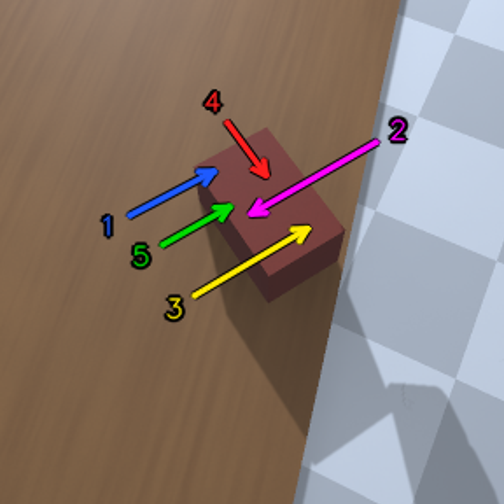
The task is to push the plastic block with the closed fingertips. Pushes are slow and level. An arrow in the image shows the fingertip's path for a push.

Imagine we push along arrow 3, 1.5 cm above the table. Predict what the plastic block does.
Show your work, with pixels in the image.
The push goes from [194, 295] to [308, 228].
In the image, it goes mostly right.
The center of mass is at [267, 214]. Projected to the push's height, it's at [267, 206].
The push's line passes below the center of mass.
Pushing right, below the center of mass, turns it counterclockwise.
Answer: It slides, and turns counterclockwise by about 40° (seen from above).
